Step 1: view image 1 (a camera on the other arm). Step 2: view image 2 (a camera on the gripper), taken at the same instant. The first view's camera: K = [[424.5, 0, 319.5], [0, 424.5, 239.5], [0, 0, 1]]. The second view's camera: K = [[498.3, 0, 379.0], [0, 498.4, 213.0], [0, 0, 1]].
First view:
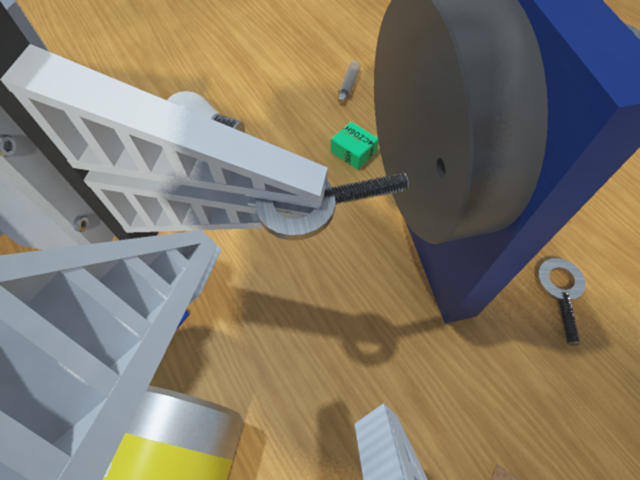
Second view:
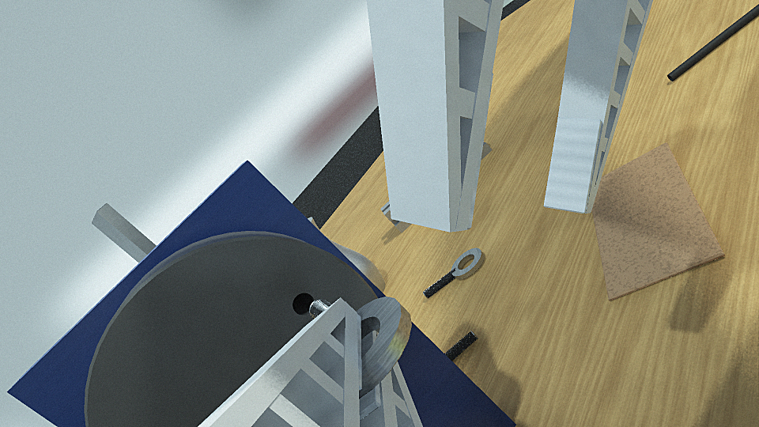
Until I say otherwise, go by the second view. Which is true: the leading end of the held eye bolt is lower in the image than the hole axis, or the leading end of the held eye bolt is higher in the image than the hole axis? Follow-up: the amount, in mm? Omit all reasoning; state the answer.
higher, 0.8 mm
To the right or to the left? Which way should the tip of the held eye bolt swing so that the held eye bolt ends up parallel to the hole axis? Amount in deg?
right, 1°
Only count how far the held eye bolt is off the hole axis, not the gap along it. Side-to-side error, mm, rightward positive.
1.5 mm
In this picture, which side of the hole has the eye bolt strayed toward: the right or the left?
It has strayed toward the right.
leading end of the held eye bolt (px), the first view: x=406, y=181
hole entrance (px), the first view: x=440, y=168
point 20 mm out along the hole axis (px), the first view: x=367, y=182
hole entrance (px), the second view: x=303, y=304
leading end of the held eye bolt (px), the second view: x=319, y=309
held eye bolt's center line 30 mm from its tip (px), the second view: x=363, y=349
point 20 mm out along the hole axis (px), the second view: x=323, y=324
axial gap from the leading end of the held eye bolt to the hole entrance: 10.1 mm
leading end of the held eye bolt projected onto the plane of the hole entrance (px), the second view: x=309, y=300
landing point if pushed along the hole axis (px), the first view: x=442, y=174
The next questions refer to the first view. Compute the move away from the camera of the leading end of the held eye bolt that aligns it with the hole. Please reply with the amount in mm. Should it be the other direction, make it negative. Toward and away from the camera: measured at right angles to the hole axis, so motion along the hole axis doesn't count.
0.5
